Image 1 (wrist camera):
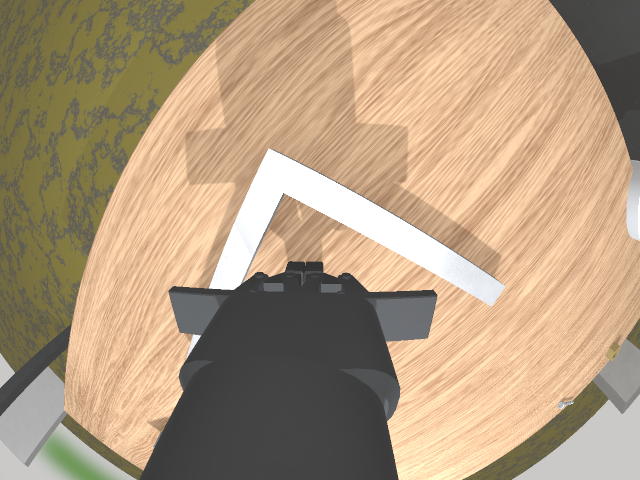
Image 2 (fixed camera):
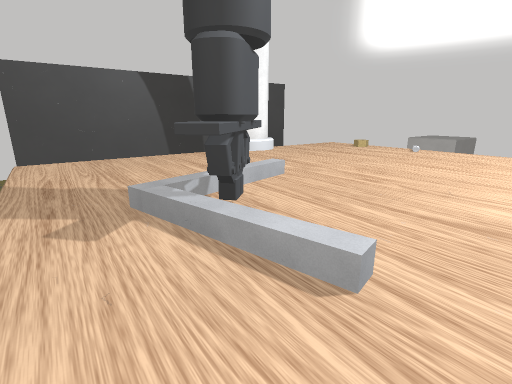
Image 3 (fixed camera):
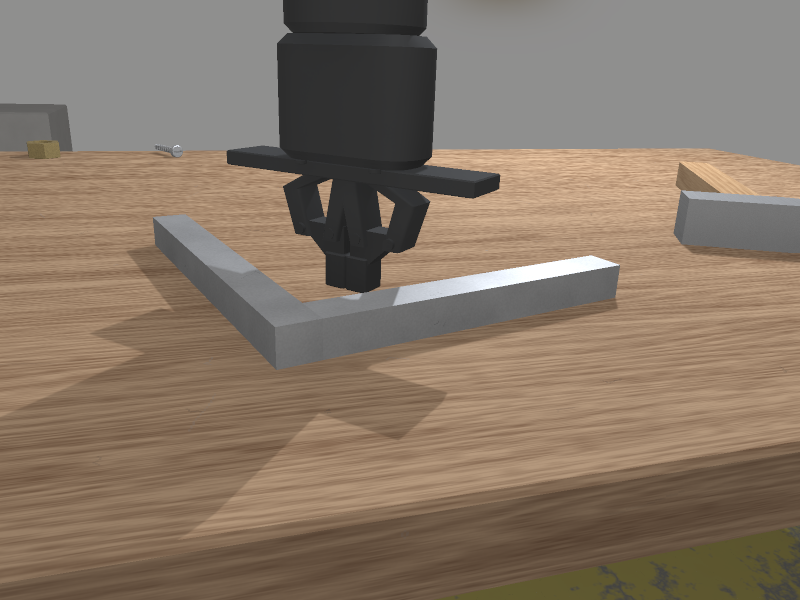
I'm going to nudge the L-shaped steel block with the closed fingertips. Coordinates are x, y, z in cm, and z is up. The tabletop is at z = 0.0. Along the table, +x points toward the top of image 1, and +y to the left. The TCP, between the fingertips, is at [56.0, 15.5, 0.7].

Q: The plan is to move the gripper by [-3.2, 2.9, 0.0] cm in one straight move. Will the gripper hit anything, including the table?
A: No.
